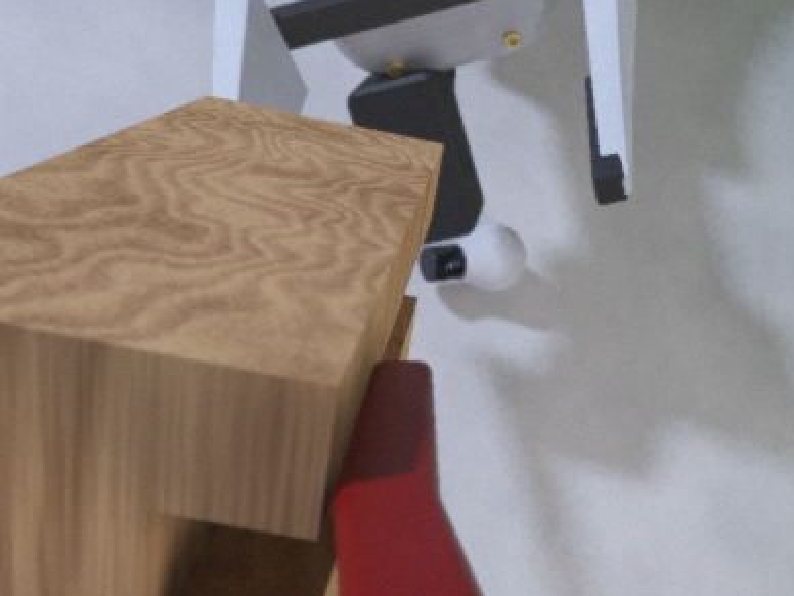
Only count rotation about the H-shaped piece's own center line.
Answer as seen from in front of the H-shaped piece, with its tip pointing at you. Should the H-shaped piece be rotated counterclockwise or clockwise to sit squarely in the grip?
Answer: Clockwise
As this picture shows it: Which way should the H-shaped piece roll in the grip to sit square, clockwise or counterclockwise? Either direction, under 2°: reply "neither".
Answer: Counterclockwise
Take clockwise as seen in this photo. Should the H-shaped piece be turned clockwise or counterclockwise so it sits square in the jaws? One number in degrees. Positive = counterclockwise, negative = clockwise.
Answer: +11
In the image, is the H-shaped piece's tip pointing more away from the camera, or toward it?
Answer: Away
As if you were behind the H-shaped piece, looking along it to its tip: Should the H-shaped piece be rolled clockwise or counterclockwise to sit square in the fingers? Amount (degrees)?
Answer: 11° counterclockwise
